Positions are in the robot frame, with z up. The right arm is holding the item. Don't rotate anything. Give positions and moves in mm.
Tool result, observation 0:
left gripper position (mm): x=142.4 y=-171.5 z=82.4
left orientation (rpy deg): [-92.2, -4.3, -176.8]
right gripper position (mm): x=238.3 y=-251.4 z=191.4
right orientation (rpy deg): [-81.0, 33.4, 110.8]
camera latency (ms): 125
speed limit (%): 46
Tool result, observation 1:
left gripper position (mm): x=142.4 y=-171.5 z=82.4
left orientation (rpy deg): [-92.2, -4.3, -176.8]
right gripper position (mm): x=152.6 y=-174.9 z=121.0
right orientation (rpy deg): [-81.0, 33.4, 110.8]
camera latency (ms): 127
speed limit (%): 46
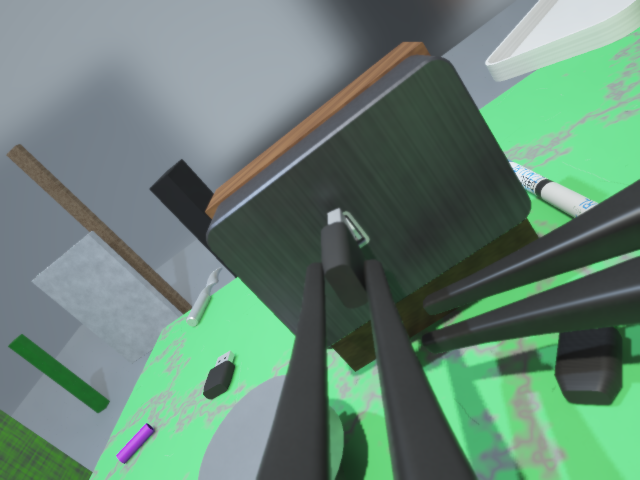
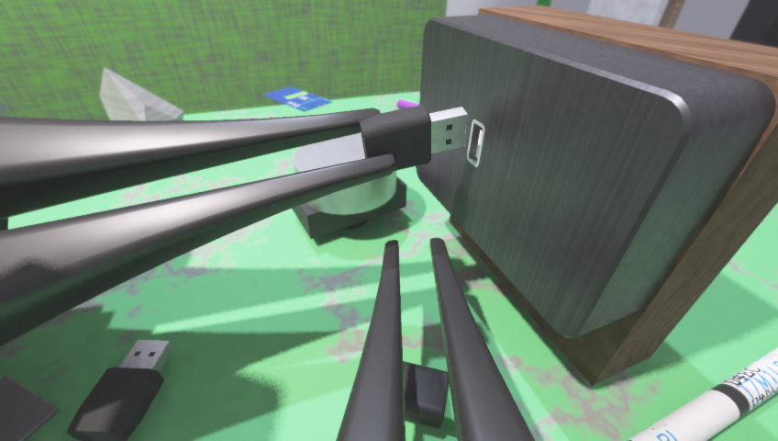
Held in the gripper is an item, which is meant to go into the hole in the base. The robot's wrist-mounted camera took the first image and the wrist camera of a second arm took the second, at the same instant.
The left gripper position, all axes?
x=142.4 y=-171.5 z=82.4

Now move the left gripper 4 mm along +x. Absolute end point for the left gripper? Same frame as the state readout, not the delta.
x=146.4 y=-171.5 z=82.4

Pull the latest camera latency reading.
127 ms
